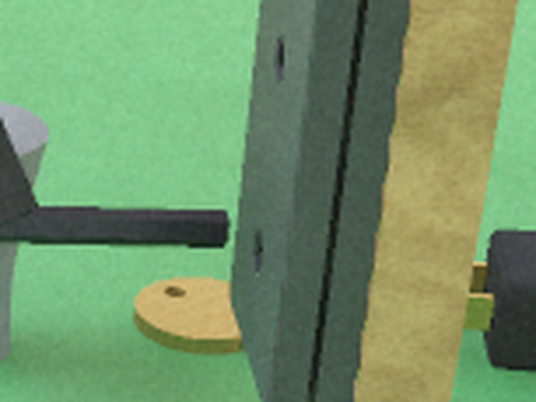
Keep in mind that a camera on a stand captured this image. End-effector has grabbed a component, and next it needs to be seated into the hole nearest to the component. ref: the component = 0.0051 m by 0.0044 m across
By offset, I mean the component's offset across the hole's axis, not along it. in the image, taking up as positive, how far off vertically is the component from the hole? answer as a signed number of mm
+2.8 mm
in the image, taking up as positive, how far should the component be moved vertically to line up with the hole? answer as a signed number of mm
-2.8 mm
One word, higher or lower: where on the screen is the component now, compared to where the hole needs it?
higher
